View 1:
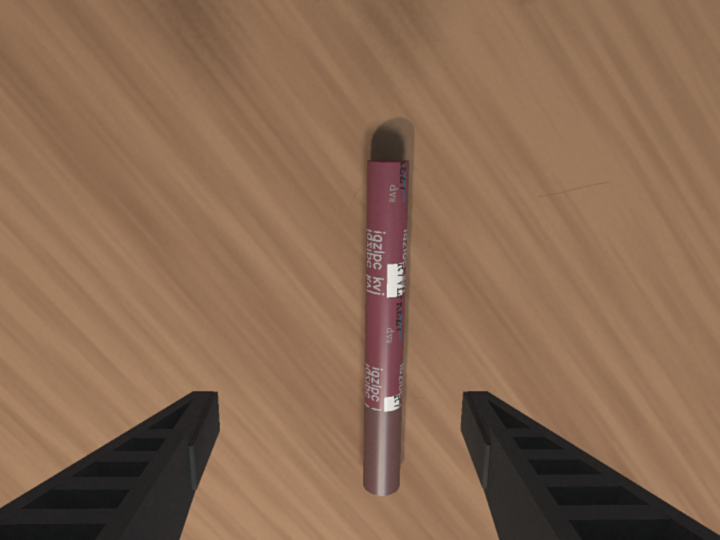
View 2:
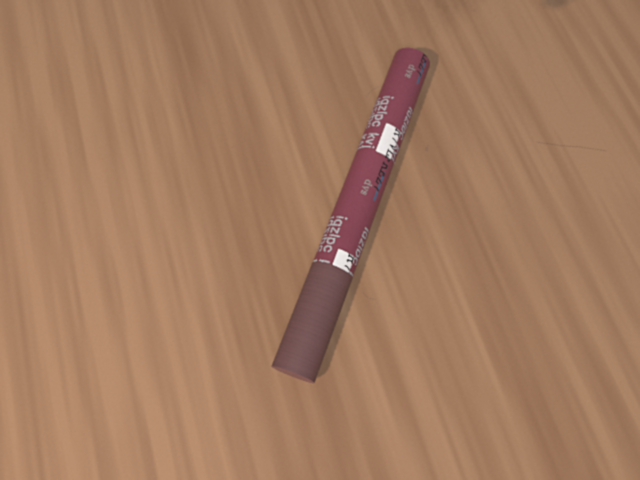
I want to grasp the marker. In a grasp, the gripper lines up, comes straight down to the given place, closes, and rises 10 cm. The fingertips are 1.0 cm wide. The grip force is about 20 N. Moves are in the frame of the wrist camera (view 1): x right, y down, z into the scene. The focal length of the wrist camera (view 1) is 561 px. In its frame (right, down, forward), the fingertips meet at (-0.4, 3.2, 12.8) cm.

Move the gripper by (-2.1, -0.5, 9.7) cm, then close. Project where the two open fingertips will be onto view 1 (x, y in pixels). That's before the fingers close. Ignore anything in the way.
(227, 336) and (365, 337)

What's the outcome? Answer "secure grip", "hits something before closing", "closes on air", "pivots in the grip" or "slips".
hits something before closing

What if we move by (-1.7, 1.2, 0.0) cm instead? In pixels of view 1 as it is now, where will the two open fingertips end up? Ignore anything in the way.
(144, 465) and (387, 464)

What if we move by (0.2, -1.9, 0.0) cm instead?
(226, 326) and (468, 326)
